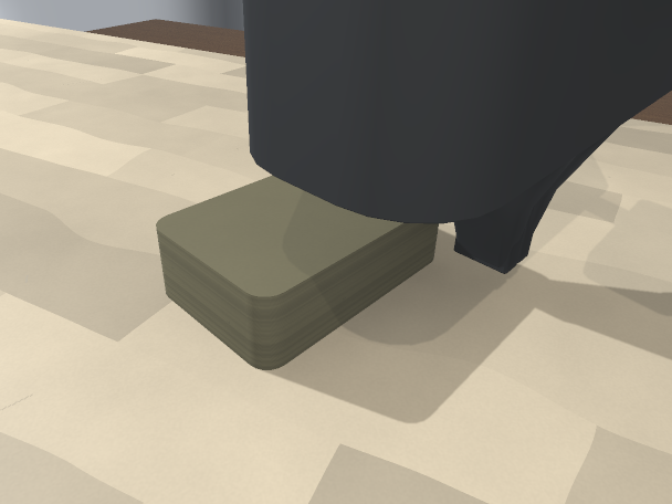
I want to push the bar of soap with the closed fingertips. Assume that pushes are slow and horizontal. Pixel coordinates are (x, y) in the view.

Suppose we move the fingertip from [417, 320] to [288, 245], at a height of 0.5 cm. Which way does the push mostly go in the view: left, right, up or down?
left

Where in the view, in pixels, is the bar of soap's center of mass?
[308, 240]

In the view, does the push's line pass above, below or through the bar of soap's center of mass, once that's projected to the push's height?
Through it

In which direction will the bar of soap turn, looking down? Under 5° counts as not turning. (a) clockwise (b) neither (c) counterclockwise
b
